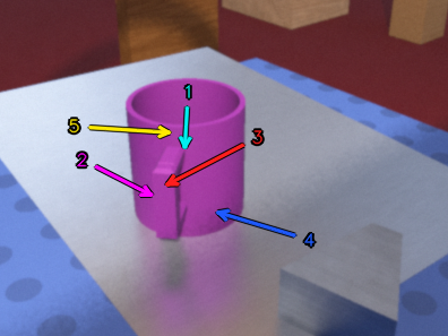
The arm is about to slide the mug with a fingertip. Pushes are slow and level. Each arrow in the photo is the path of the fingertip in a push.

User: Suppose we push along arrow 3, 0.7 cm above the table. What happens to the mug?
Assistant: It slides, and turns counterclockwise by about 40° (seen from above).
